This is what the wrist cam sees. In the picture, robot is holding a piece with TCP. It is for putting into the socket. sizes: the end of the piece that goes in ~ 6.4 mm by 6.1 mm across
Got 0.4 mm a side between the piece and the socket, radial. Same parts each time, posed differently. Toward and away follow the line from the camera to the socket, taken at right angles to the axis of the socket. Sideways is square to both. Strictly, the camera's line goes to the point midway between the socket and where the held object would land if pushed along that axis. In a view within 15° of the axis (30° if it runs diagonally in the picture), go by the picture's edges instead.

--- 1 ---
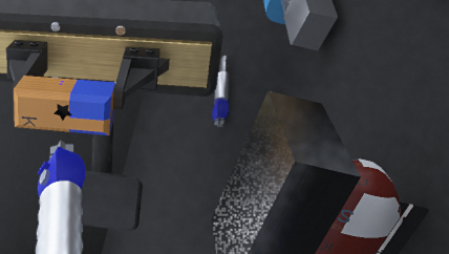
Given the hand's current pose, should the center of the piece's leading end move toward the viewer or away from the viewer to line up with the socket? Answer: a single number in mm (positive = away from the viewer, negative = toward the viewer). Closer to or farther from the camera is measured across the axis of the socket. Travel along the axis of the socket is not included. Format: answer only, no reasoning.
22.0

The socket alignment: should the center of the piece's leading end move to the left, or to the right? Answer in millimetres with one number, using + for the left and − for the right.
5.0

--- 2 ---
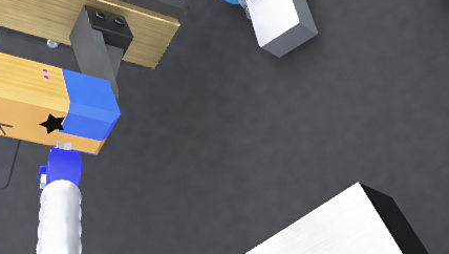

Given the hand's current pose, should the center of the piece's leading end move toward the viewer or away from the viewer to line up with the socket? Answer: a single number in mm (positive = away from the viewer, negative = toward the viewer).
-1.9

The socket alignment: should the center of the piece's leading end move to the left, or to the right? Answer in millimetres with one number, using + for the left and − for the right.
1.2

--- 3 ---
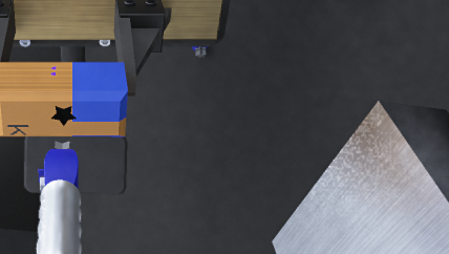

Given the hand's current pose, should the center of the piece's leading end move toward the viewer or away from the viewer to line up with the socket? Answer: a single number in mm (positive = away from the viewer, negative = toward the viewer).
0.0

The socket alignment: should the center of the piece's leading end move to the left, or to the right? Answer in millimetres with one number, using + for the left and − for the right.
0.0

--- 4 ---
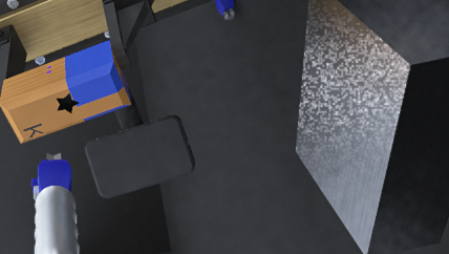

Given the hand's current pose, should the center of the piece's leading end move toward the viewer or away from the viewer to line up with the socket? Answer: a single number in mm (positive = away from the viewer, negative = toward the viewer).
-1.5

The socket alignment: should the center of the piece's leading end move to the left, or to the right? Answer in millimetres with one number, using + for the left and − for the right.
-3.9

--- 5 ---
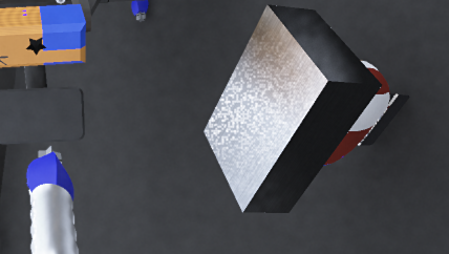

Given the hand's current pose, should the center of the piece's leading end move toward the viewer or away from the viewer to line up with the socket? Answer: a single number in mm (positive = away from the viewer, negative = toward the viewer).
0.0

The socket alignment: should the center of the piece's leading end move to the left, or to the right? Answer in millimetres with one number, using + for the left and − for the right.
0.0

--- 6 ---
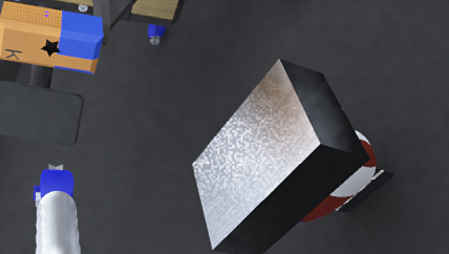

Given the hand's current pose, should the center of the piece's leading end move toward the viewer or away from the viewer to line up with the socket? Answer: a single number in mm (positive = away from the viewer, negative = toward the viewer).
-2.3

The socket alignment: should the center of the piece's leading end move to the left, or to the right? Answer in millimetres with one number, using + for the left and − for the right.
4.0

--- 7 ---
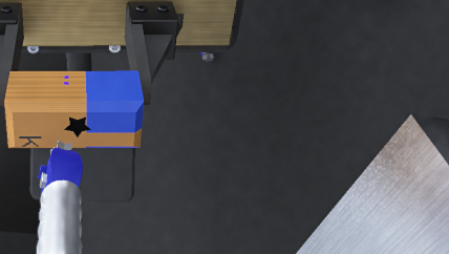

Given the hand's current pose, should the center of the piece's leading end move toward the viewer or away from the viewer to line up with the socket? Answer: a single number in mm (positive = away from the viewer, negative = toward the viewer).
-0.3

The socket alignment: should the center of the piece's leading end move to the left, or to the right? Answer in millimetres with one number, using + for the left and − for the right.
-4.2

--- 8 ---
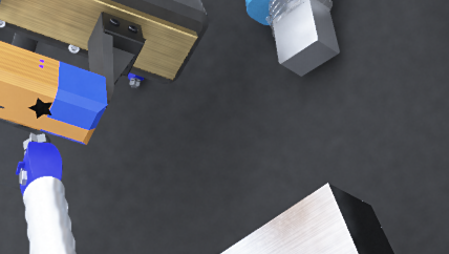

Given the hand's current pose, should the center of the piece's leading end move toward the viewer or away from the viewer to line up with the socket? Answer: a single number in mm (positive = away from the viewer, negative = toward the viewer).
4.3

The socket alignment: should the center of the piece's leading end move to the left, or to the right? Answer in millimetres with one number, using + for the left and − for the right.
-0.9
